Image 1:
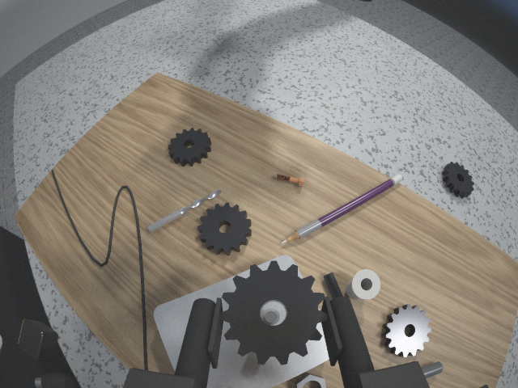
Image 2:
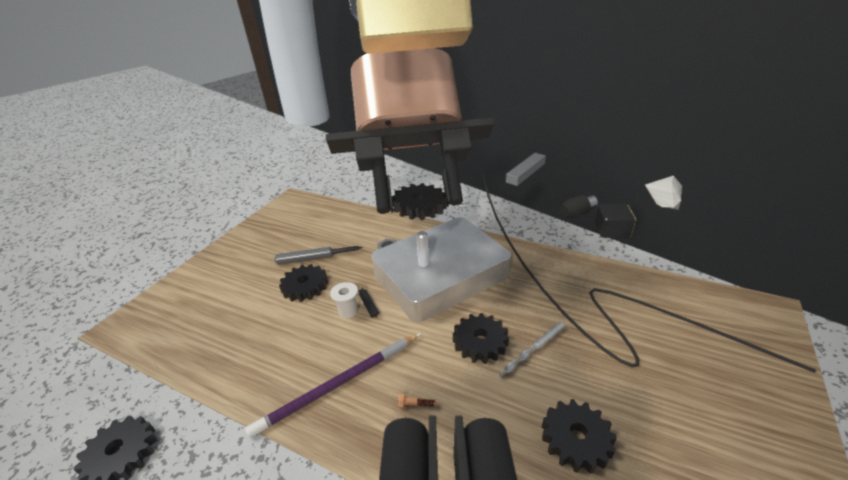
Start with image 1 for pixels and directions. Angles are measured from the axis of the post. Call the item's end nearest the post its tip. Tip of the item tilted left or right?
Right

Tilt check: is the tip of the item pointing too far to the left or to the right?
right

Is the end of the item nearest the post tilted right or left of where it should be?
right
